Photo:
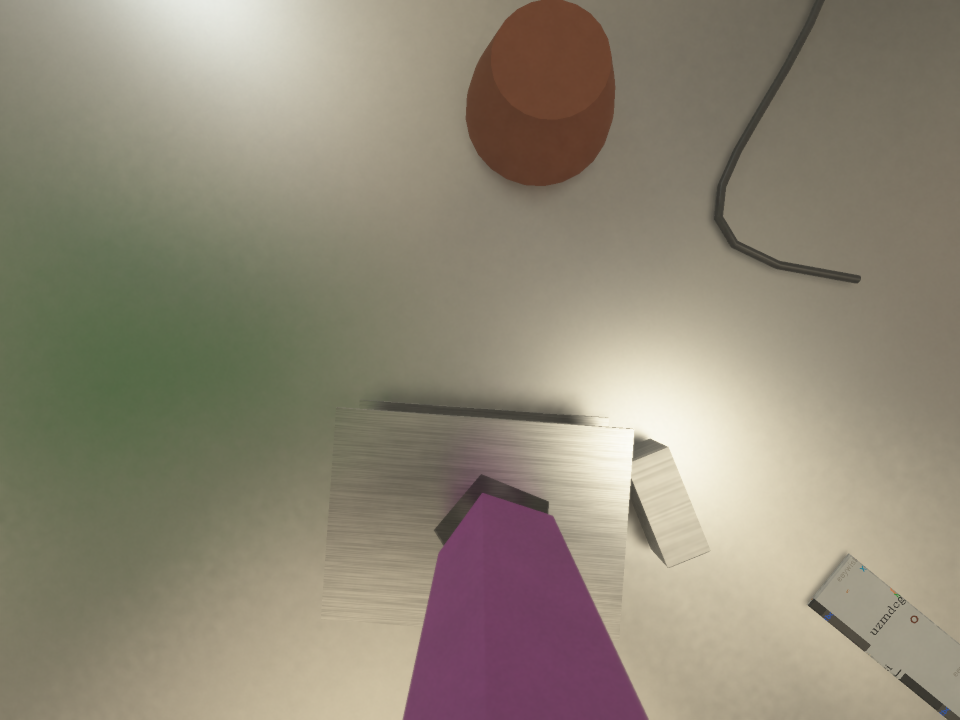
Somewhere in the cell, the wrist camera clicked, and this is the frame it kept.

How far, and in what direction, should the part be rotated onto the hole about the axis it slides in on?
4 degrees clockwise

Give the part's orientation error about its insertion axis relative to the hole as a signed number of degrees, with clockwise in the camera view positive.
-4°

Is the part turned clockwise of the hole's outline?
No.

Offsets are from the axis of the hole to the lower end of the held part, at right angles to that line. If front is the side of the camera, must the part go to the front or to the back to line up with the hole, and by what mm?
To the front, 3.1 mm.

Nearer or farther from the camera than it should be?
farther

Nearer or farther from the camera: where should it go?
nearer

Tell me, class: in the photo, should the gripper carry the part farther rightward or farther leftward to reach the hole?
It should carry it farther leftward.

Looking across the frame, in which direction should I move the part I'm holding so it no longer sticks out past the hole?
To the left.

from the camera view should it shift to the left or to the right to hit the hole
to the left
